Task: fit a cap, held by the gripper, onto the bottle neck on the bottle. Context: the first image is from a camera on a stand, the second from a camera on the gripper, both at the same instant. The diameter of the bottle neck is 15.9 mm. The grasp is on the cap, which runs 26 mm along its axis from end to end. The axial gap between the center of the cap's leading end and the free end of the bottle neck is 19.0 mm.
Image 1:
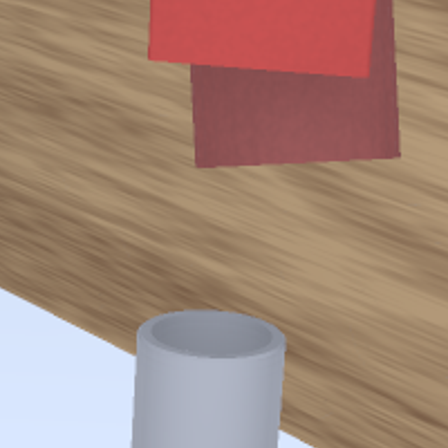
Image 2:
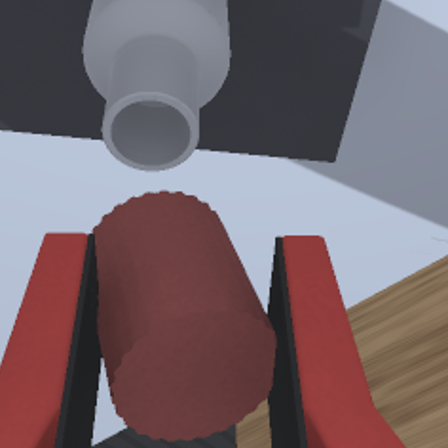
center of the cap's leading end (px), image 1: [298, 163]
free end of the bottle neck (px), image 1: [212, 333]
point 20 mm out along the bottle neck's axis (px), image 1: [223, 151]
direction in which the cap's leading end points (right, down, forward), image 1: [0.05, 1.00, 0.04]
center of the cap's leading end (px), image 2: [156, 252]
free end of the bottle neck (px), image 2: [150, 134]
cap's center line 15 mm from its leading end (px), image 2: [179, 318]
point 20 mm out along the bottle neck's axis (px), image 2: [144, 217]
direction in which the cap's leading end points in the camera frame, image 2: [-0.27, -0.50, 0.82]
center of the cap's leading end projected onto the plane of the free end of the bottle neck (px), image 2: [161, 172]
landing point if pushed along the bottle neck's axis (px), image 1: [285, 333]

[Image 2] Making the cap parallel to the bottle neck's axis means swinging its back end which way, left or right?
left

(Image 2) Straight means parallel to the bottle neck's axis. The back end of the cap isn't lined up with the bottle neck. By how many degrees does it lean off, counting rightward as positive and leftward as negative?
+13°

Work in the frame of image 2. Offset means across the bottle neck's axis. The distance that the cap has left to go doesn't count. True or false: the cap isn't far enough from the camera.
False

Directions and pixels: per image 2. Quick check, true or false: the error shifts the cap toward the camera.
False

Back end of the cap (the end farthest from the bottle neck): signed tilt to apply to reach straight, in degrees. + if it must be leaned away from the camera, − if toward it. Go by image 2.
8°

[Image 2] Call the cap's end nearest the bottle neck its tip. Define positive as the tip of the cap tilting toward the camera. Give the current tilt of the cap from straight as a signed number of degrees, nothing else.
-8

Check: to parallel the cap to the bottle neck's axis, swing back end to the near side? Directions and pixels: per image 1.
yes
